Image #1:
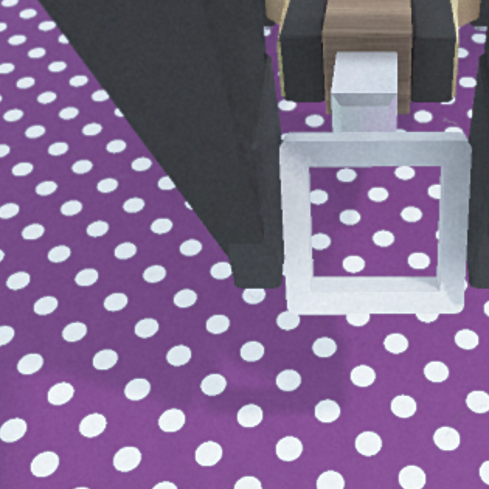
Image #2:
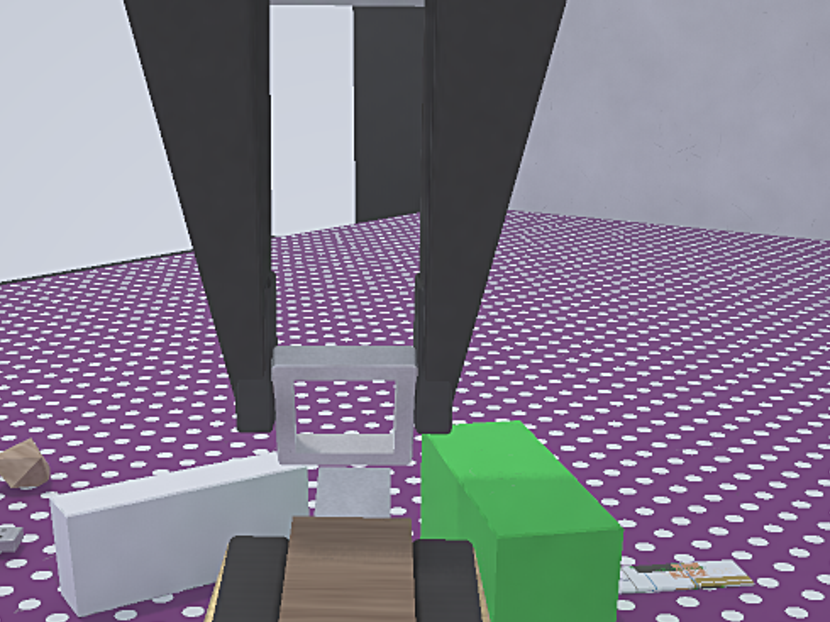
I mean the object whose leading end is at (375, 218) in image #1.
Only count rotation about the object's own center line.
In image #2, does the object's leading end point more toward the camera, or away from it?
Toward
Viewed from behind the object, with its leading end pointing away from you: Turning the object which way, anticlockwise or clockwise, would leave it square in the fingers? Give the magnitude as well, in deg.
0°
